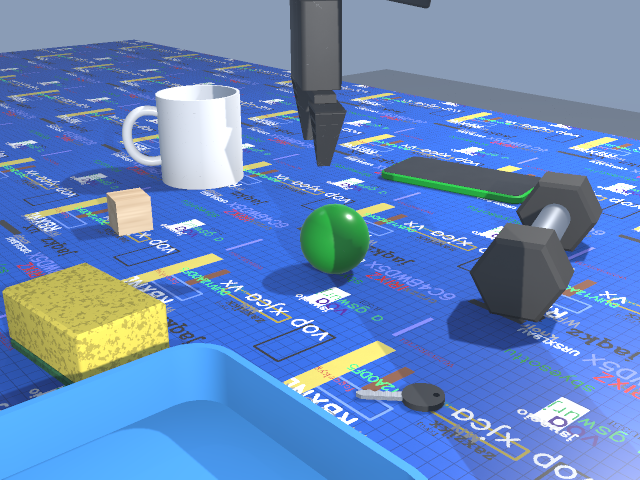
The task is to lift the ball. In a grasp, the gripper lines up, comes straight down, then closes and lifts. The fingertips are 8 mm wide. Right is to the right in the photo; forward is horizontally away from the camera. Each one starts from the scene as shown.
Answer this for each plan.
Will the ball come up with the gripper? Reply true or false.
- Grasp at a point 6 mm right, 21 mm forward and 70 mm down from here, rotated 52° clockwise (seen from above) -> true
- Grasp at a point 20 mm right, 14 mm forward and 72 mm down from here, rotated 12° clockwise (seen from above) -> true
